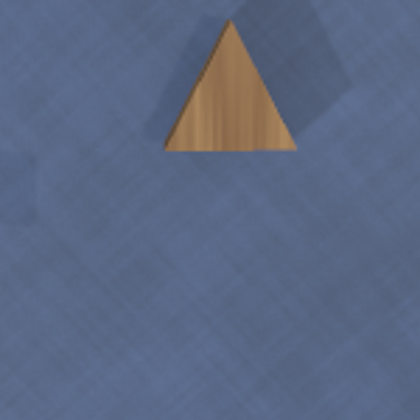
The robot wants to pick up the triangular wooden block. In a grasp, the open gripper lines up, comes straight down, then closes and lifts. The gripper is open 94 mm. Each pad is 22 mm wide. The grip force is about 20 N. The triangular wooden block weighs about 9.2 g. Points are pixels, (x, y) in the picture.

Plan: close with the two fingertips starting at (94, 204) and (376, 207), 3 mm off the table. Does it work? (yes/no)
no
